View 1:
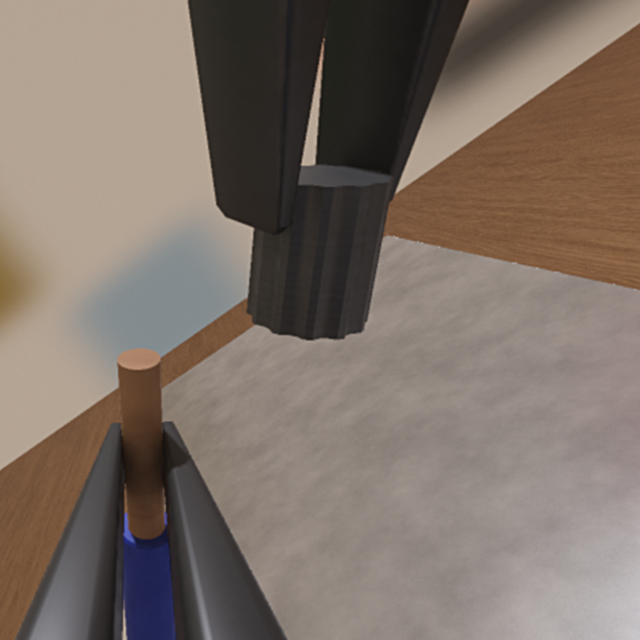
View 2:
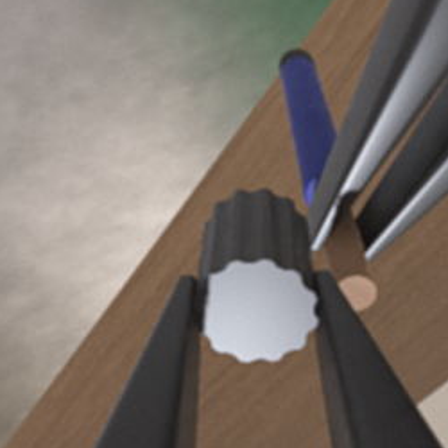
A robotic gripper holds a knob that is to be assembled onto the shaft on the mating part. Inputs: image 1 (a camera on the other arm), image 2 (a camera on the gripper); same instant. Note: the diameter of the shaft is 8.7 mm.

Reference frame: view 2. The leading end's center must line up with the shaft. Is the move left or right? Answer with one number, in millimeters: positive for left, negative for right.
-17.1
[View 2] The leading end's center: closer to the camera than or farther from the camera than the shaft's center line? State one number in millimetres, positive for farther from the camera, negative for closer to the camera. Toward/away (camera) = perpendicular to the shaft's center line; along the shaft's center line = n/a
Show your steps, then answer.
View 2: leading end at (256, 234), shaft at (355, 293)
View 1: leading end at (305, 315), shaft at (138, 358)
Let g be the gap along the axis, d the offset away from view 2's camera, and s the offset to the right in view 2
s ≈ -17.1 mm
In view 2 it looks -14.1 mm out along the axis: 0.59 g + 0.8 d + 0.07 s = -14.1
In view 1 it looks 6.1 mm out along the axis: 0.88 g + 0.39 d - 0.29 s = 6.1
Solving: g = 12.5 mm, d = -25.4 mm
Answer: -25.4
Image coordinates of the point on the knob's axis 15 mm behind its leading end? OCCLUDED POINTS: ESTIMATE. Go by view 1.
(316, 230)
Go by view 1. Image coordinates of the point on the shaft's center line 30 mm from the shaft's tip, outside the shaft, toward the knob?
(131, 209)
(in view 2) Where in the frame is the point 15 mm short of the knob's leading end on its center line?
(255, 280)
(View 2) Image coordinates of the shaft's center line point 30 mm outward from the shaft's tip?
(382, 395)
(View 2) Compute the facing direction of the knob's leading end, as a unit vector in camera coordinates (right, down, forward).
[0.09, -0.39, 0.92]
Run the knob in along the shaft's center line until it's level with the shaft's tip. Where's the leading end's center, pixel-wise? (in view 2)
(254, 202)
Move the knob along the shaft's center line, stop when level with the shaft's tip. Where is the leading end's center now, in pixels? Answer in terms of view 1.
(299, 378)
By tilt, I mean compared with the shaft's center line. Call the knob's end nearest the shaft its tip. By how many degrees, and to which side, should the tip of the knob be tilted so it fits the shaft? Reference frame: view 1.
2° to the right
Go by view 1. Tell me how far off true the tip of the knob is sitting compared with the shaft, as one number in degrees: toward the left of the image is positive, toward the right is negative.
2°
